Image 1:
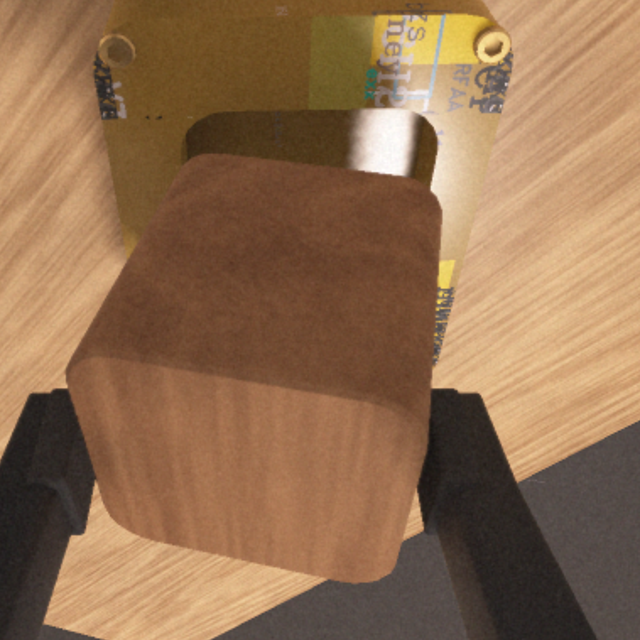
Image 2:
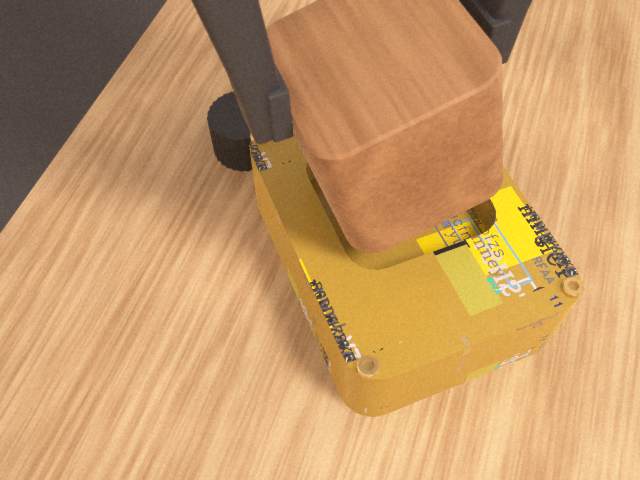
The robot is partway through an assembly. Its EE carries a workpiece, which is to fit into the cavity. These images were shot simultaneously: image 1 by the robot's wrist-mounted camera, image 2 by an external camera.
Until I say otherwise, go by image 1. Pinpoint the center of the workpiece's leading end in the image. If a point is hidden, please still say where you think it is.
[302, 268]
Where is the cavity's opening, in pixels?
[306, 218]
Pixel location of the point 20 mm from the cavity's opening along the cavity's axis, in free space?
[313, 276]
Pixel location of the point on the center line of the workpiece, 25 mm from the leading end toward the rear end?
[278, 352]
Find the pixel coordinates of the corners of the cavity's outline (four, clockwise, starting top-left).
[176, 112], [446, 107], [408, 302], [195, 306]
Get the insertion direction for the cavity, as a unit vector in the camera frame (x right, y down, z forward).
[-0.03, -0.68, 0.73]
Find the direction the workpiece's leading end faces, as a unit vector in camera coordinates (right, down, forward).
[0.22, -0.66, 0.71]
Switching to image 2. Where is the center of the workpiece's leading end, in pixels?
[399, 164]
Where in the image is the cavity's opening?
[398, 189]
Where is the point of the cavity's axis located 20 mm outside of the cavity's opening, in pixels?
[404, 152]
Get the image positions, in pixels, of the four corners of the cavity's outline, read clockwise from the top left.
[297, 156], [432, 113], [507, 224], [358, 278]
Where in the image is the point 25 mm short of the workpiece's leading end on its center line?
[387, 118]
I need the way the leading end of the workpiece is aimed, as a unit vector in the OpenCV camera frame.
[0.24, 0.44, 0.86]
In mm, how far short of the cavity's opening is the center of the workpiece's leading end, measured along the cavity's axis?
16.0 mm
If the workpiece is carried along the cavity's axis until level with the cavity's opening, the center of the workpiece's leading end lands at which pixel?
[395, 193]
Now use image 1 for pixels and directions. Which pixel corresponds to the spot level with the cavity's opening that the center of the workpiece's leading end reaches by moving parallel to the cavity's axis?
[297, 223]
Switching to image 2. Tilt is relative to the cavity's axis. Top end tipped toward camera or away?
toward
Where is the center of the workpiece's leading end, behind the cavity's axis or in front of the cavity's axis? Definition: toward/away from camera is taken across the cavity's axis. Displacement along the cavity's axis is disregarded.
In front
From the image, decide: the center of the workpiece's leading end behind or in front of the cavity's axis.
In front
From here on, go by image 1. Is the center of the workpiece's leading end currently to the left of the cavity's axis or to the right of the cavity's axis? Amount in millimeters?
2.2 mm left
